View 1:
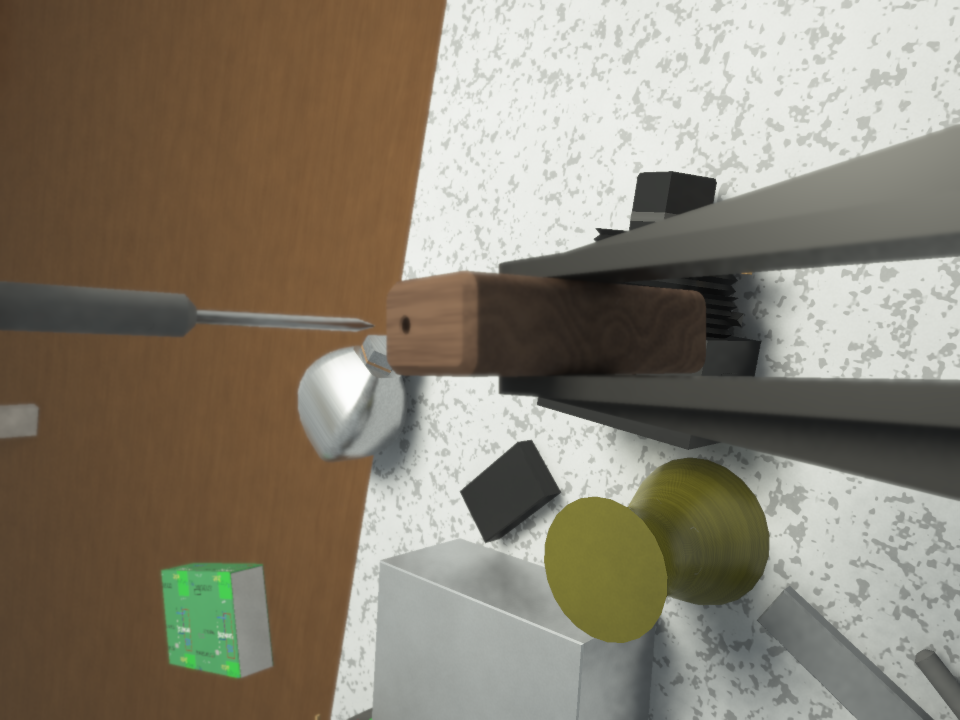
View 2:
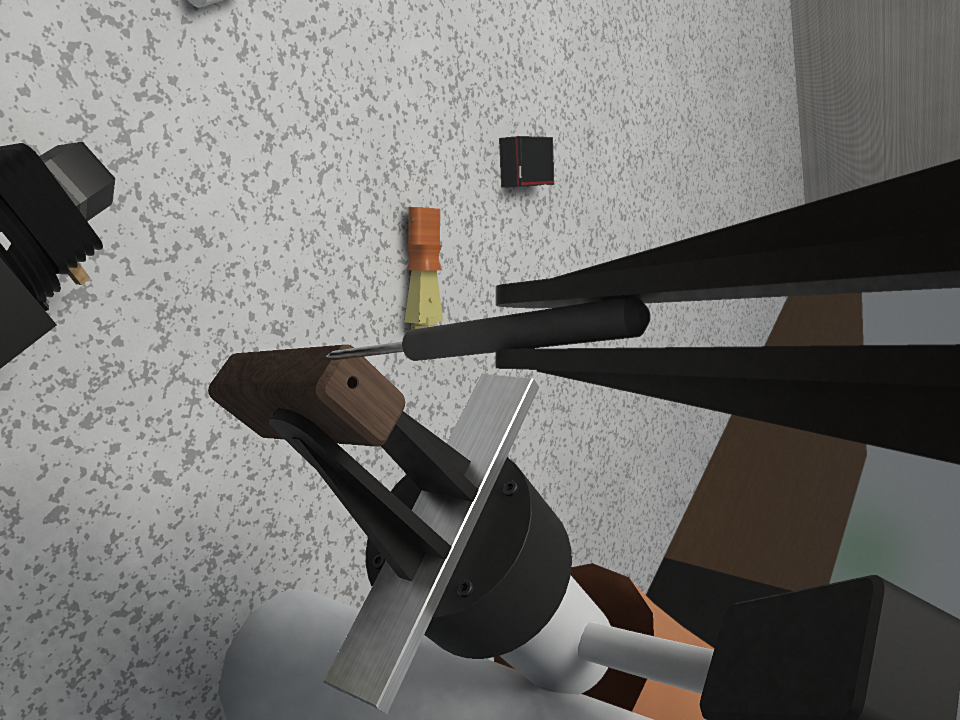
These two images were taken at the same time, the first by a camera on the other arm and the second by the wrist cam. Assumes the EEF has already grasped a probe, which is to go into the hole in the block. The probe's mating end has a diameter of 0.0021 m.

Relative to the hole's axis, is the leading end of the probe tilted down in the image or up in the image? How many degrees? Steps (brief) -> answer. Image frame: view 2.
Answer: Leading end at (326, 356)
50 mm back along its center line: (483, 336)
If it were straight, that would be at (486, 346)
The difference has a component of 10.4 px up in the image
At about 5.58 px/mm, that's 10.4 / 5.58 = 1.9 mm
Its rear end leans asin(1.9 / 50) = 2° that way, so its leading end points down in the image
Answer: Down, 2°
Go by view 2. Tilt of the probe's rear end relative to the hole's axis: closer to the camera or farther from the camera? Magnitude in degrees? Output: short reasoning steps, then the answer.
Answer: Leading end at (326, 356)
50 mm back along its center line: (483, 336)
If it were straight, that would be at (486, 346)
The difference has a component of 2.0 px closer to the camera
At about 3.87 px/mm, that's 2.0 / 3.87 = 0.5 mm
Its rear end leans asin(0.5 / 50) = 1° that way, so its leading end points farther from the camera
Answer: Closer, 1°
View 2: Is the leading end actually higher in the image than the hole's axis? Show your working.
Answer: Leading end at (326, 356), hole at (353, 383)
Gap along the axis ≈ 0.2 mm
Pushed straight in, it lands at (326, 356)
Its miss has a component of 27.5 px up in the image
Scale that way ≈ 4.36 px/mm
Offset = 27.5 / 4.36 = 6.3 mm
Answer: Yes
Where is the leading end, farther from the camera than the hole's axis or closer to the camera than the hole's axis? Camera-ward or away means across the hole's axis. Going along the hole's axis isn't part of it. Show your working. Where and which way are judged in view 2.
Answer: View 2: leading end at (326, 356), hole at (353, 383)
View 1: leading end at (374, 326), hole at (404, 325)
Let g be the gap along the axis, d the offset away from view 2's camera, and s the offset downward in view 2
s ≈ -6.3 mm
In view 2 it looks -5.9 mm out along the axis: 0.59 g + 0.81 d + 0.02 s = -5.9
In view 1 it looks 5.1 mm out along the axis: 0.85 g - 0.38 d - 0.35 s = 5.1
Solving: g = 0.2 mm, d = -7.2 mm
Answer: Closer
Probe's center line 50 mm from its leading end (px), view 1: (28, 307)
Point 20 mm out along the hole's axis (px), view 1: (284, 321)
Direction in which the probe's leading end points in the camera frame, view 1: [0.82, 0.02, 0.58]
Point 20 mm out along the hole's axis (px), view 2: (409, 382)
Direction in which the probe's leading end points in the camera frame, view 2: [-0.71, 0.07, 0.70]
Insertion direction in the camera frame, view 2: [-0.72, 0.03, 0.70]
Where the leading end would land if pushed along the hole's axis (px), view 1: (374, 326)
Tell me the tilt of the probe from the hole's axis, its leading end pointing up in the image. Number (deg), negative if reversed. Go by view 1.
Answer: -1
